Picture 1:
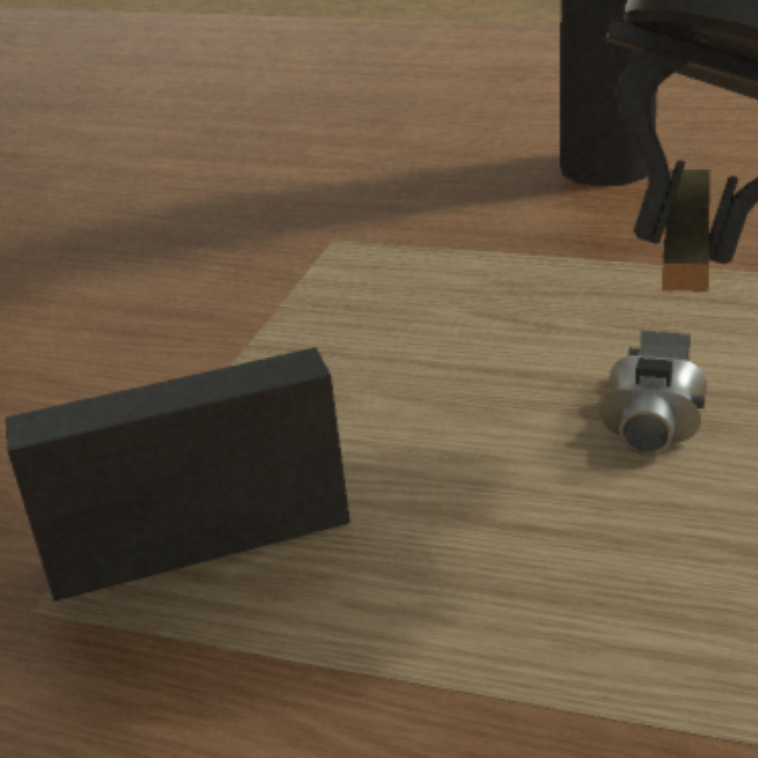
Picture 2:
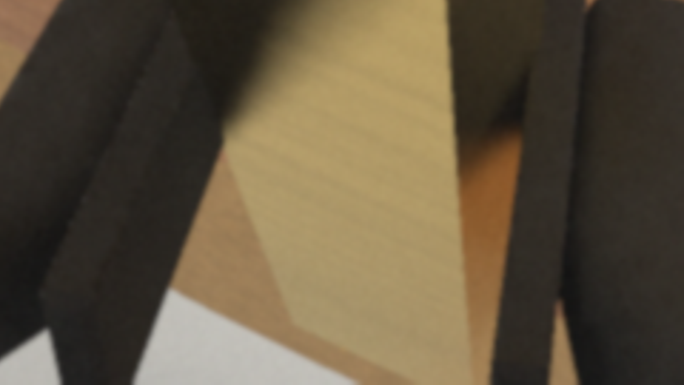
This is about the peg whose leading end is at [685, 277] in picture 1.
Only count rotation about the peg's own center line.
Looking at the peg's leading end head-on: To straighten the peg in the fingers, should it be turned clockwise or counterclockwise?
Clockwise
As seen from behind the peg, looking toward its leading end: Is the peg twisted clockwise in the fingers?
Yes
